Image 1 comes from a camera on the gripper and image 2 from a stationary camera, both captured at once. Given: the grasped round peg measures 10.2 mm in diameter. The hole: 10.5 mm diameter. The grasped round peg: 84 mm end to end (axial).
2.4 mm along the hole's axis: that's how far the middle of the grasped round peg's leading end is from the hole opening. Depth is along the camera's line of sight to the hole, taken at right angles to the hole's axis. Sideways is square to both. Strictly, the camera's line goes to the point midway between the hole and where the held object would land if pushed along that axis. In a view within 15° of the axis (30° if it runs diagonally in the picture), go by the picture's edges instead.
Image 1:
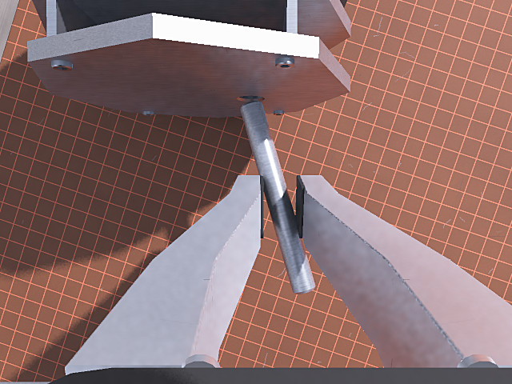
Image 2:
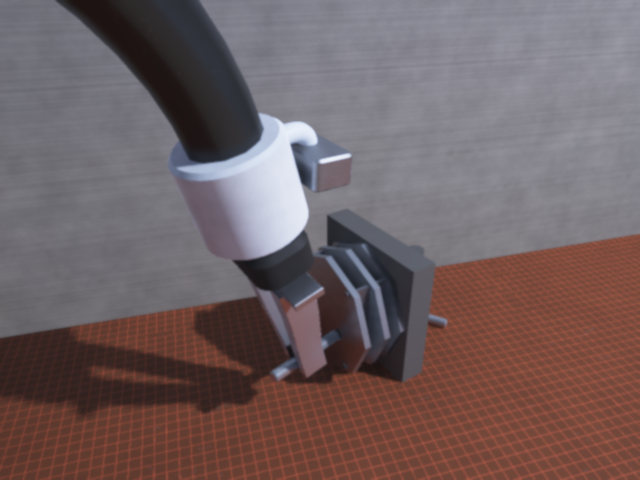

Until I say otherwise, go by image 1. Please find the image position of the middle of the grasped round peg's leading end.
[250, 104]

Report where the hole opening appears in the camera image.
[250, 98]

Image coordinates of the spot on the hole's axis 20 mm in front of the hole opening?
[250, 144]

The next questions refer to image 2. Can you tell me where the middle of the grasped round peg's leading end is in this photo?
[335, 334]

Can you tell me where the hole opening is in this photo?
[337, 333]

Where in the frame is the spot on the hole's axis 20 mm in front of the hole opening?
[320, 341]

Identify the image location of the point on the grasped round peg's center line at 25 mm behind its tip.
[318, 346]

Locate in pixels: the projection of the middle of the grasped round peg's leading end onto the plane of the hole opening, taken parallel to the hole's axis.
[337, 333]

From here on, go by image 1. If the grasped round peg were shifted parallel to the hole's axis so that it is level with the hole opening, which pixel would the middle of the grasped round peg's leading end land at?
[250, 98]

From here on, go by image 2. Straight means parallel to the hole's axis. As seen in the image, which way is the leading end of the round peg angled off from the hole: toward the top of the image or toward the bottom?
top

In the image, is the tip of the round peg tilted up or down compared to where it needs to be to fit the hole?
up

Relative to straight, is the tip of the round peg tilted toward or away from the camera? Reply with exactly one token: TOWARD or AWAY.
AWAY

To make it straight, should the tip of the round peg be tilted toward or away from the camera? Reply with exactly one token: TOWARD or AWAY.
TOWARD
